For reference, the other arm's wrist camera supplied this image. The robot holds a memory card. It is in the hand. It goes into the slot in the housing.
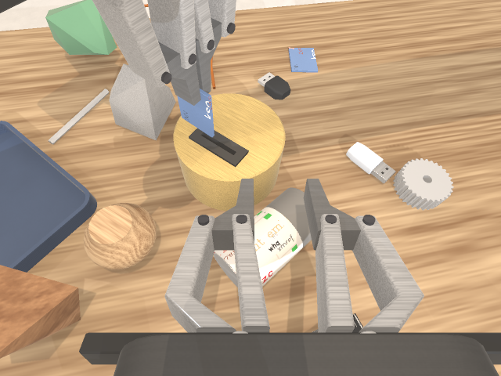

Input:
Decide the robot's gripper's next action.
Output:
Shift the memory card 1.08 cm to the right and 1.25 cm nearer to the camera. Then slide it straight in.
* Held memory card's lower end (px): (197, 126)
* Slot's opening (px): (218, 143)
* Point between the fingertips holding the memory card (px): (193, 92)
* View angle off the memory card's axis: 40.3 degrees
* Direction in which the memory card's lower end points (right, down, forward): [-0.05, 0.46, 0.89]
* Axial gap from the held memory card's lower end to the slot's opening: 0.23 cm
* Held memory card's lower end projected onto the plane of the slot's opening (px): (198, 129)
